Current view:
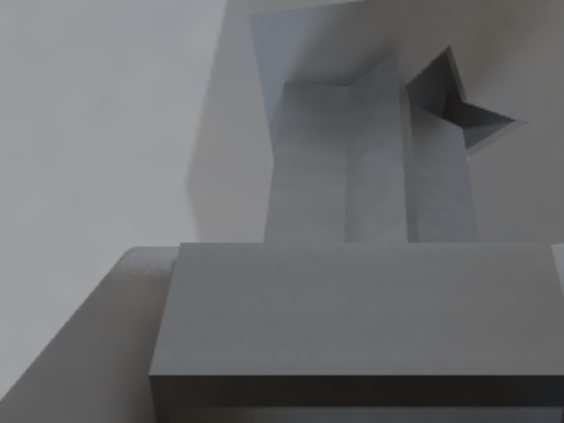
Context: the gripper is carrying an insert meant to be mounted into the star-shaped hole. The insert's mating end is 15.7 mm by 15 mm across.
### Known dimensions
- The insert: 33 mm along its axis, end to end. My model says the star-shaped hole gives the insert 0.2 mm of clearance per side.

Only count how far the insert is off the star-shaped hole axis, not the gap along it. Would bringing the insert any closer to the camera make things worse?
Yes

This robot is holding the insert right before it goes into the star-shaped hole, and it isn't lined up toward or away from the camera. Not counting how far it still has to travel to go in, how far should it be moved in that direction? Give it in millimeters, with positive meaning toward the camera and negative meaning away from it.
-2.5 mm

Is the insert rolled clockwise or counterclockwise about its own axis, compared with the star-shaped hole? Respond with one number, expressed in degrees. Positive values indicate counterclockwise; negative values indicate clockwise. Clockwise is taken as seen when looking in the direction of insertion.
-5

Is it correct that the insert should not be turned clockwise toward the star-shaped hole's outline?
Yes

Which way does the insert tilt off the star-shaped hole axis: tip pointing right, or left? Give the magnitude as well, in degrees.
right, 5 degrees

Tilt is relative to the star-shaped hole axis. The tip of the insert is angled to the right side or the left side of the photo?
It is angled to the right side.

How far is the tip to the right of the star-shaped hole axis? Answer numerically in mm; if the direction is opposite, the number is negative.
-4.6

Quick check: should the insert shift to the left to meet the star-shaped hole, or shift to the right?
It should shift to the right.

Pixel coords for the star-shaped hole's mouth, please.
(420, 135)

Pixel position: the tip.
(365, 128)

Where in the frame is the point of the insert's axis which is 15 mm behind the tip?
(365, 261)

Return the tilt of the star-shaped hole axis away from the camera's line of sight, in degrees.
39 degrees

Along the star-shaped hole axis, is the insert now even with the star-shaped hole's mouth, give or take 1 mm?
yes

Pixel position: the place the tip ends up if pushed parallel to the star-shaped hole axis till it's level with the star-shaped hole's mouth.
(364, 122)
